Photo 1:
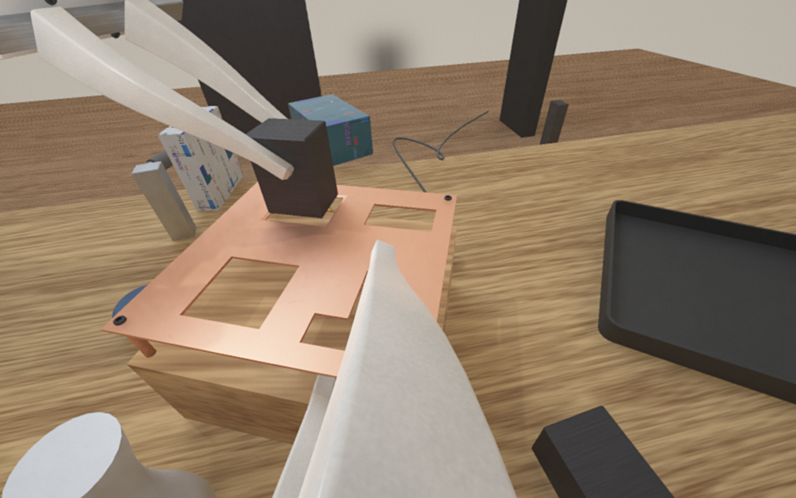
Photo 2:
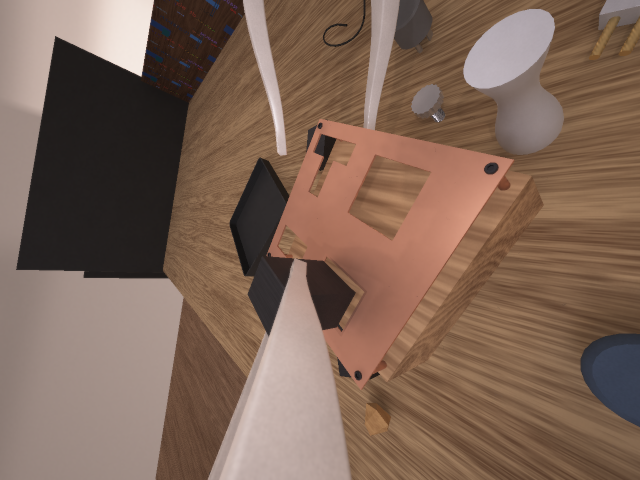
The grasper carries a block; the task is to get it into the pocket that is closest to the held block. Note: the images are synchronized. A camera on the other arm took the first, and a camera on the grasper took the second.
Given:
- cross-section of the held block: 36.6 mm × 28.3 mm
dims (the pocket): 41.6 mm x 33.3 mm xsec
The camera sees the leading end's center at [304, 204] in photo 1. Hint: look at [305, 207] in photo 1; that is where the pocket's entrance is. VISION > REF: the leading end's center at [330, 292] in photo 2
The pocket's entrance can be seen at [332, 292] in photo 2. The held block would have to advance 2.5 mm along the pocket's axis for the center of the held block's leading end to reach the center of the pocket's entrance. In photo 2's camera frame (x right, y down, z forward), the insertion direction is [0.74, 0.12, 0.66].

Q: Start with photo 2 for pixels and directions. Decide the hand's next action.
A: It's lined up and straight, so push it straight in.
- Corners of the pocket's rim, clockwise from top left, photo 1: [288, 191], [343, 196], [325, 225], [264, 218]
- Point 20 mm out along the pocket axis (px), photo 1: [298, 180]
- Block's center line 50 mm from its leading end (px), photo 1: [285, 128]
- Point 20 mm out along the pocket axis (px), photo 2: [311, 293]
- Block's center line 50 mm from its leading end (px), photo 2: [265, 295]
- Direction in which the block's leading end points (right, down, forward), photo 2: [0.74, 0.12, 0.66]
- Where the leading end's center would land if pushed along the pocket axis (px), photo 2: [332, 292]
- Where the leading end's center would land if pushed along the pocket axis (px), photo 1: [305, 207]
